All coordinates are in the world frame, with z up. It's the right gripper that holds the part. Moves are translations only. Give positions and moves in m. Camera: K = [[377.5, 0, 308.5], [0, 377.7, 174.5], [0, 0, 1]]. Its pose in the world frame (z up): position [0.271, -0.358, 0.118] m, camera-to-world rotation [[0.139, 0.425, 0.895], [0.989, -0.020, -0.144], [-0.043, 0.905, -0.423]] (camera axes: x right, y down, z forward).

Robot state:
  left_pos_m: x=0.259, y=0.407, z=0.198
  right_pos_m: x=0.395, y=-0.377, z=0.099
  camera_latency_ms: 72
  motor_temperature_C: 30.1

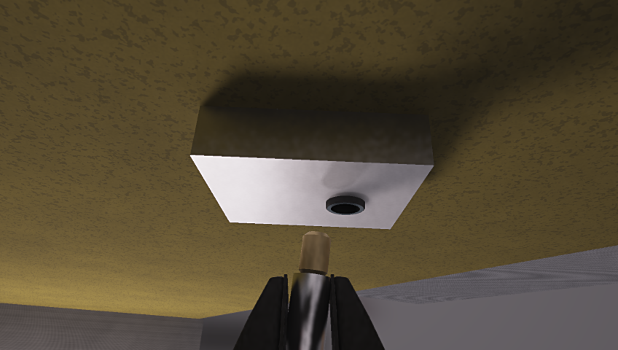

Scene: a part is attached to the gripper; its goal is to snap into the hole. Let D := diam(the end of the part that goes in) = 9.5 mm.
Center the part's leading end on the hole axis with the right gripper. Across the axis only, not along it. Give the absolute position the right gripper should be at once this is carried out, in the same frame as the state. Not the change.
x=0.393, y=-0.368, z=0.099
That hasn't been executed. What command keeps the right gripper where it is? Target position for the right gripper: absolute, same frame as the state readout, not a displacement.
x=0.395, y=-0.377, z=0.099
